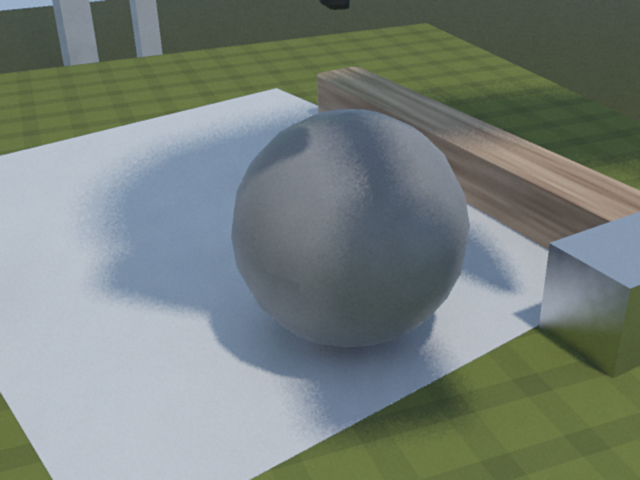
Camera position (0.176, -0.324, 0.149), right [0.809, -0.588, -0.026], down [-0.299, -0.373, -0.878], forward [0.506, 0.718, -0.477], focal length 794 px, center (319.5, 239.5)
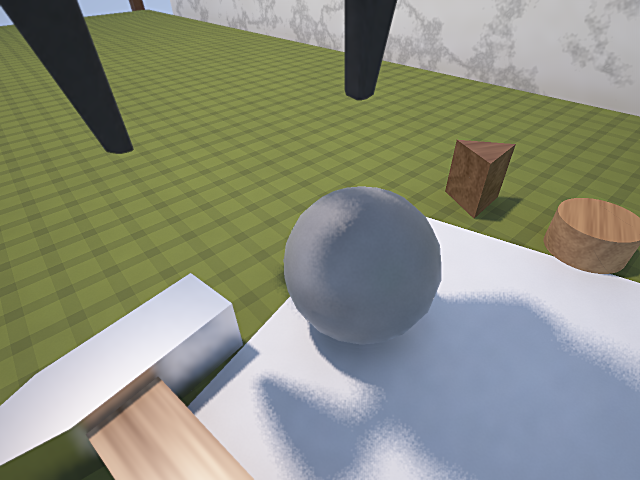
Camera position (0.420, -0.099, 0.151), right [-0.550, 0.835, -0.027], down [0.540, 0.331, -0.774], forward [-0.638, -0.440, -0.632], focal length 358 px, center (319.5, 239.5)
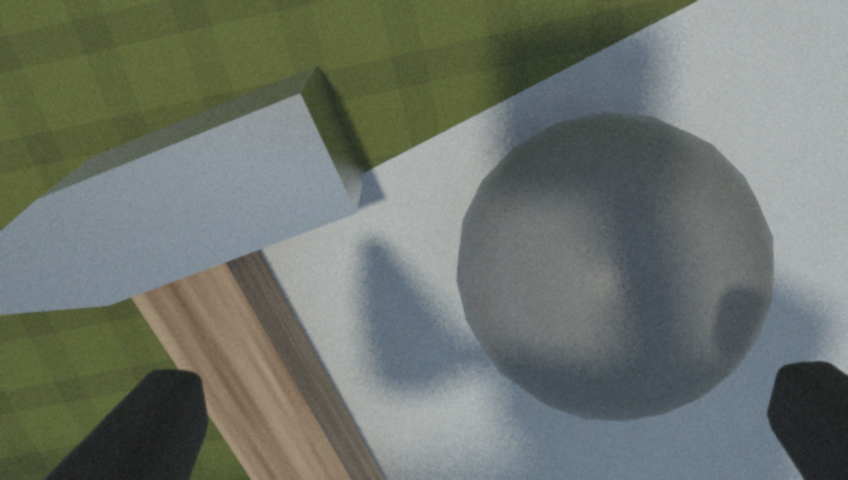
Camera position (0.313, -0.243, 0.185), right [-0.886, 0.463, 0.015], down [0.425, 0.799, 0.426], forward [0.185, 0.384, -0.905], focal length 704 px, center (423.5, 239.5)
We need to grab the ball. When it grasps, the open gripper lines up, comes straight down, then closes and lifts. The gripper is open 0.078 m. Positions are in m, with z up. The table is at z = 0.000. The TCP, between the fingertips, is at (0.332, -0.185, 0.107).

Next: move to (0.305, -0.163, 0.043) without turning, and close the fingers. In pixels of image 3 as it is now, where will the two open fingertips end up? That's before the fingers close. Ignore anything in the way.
(438, 240) and (784, 236)

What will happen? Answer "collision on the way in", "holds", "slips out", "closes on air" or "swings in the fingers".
holds

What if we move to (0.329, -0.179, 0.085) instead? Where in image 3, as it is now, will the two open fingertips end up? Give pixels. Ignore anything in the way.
(271, 334) and (736, 329)

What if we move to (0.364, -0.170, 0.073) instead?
(158, 408) and (554, 403)

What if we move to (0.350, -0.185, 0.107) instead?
(101, 448) and (650, 440)

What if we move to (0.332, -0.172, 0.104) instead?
(258, 447) and (785, 439)

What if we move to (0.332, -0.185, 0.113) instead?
(195, 427) and (794, 419)

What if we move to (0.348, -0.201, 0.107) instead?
(34, 360) and (622, 353)

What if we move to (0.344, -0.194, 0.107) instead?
(88, 383) and (665, 375)
